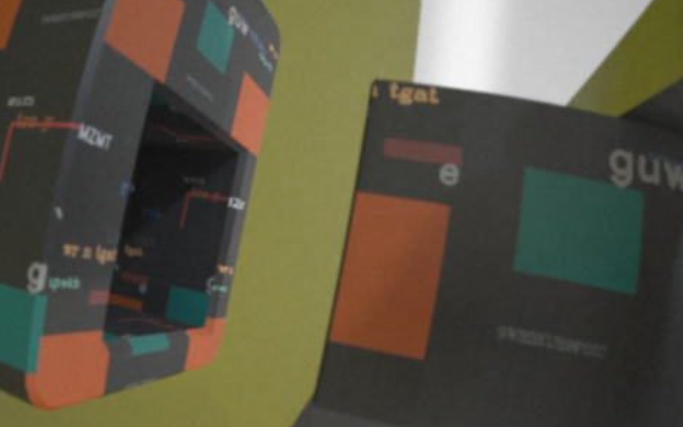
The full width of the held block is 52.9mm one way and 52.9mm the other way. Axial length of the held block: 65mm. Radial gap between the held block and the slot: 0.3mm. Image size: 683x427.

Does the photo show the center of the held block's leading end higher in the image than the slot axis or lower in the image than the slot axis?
higher
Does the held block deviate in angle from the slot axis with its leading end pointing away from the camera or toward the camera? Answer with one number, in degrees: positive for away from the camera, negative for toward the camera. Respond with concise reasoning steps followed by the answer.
Leading end at (366, 259)
50 mm back along its center line: (604, 305)
If it were straight, that would be at (601, 311)
The difference has a component of 2.3 px toward the camera
At about 1.64 px/mm, that's 2.3 / 1.64 = 1.4 mm
Its back end leans asin(1.4 / 50) = 2° that way, so its leading end points away from the camera
So: 2
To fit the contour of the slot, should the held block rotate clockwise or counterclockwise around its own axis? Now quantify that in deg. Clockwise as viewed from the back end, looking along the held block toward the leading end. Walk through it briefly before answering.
Across its leading end, its midline runs from (341, 384) to (386, 141)
Matched to the slot, that would run from (342, 383) to (385, 138)
So it's rolled about 4° clockwise
So: counterclockwise, 4 degrees
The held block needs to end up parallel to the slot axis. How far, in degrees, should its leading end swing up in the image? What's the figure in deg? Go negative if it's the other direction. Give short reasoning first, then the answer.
Leading end at (366, 259)
50 mm back along its center line: (604, 305)
If it were straight, that would be at (601, 311)
The difference has a component of 6.5 px up in the image
At about 5.06 px/mm, that's 6.5 / 5.06 = 1.3 mm
Its back end leans asin(1.3 / 50) = 1° that way, so its leading end points down in the image
So: 1
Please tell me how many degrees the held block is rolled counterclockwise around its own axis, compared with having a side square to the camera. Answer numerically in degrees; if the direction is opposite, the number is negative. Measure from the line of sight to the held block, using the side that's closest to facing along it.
-7
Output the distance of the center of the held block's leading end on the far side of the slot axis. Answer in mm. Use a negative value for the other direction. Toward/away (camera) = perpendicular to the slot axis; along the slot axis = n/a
-10.1
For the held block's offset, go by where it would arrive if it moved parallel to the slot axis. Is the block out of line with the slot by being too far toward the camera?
Yes
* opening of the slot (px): (187, 230)
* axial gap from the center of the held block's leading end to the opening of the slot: 45.4 mm
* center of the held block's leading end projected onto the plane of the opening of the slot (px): (168, 223)
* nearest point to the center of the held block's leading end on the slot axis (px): (370, 264)
